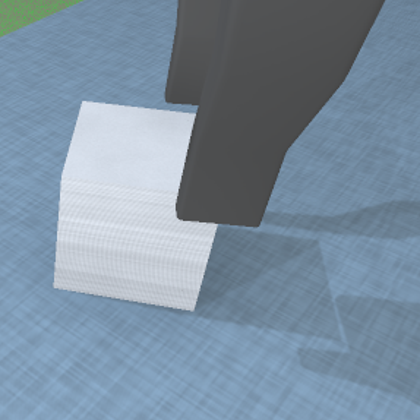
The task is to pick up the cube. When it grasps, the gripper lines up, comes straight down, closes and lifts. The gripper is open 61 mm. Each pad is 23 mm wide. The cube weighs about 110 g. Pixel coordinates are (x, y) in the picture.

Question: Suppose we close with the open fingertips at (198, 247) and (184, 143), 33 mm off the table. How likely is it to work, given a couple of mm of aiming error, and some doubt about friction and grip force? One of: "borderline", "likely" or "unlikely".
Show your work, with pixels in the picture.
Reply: Way in: clear.
The fingers overlap it by 17 mm from their tips.
Width at the pads: 50 mm
Once gripped, the pads press on it head-on.
Weight: about 110 g
Center of mass: (136, 202), 19 mm horizontally from the middle of where it's gripped
The pads can hold that.
Answer: likely
